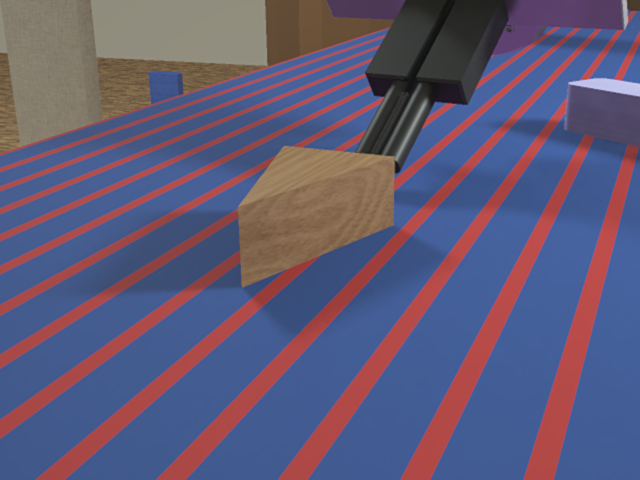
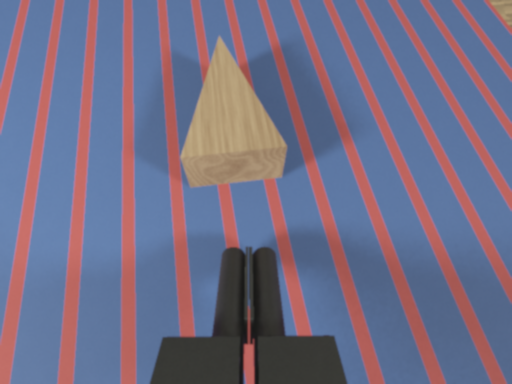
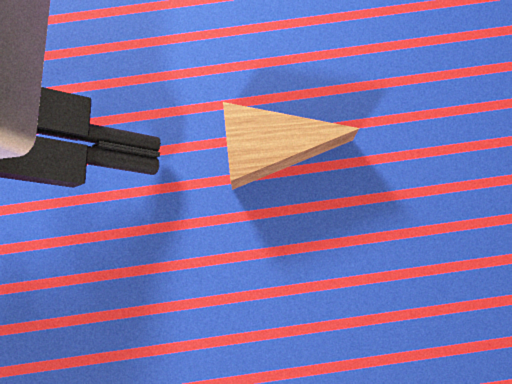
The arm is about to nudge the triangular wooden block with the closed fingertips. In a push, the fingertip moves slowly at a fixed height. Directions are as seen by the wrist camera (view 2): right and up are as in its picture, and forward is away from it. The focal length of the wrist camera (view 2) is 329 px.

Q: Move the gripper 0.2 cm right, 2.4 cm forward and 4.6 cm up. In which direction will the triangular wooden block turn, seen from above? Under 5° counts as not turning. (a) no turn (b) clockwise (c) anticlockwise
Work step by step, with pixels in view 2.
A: The push goes from (248, 257) to (255, 139).
In view 2, it goes mostly up.
The center of mass is at (230, 125).
The push's line passes right of the center of mass.
Pushing up, right of the center of mass, turns it counterclockwise.
Answer: c
